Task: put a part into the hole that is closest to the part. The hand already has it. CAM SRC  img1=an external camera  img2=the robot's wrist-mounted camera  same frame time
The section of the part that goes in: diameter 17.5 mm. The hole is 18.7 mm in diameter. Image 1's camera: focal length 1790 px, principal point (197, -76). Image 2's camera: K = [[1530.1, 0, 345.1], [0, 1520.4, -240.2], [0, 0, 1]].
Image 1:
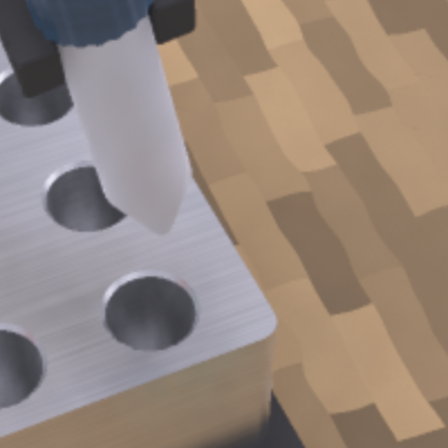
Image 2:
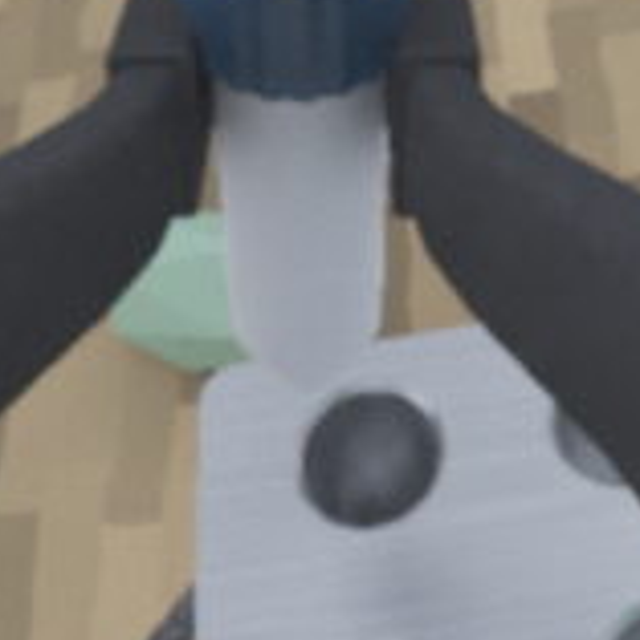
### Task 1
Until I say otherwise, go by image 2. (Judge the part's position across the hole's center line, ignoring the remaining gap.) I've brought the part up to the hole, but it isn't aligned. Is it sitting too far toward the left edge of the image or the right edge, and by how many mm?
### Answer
The left edge, 3.9 mm

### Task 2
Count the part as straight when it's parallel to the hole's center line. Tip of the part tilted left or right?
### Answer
Left

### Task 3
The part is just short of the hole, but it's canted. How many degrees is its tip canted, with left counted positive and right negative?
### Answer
+10°

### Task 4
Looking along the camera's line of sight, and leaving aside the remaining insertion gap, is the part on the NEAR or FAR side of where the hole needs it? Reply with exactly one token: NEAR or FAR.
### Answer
NEAR

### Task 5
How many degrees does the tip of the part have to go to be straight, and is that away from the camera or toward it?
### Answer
5°, toward the camera

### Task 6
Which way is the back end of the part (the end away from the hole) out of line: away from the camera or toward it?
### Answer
Toward it

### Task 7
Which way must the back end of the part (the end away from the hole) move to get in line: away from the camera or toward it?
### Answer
Away from the camera
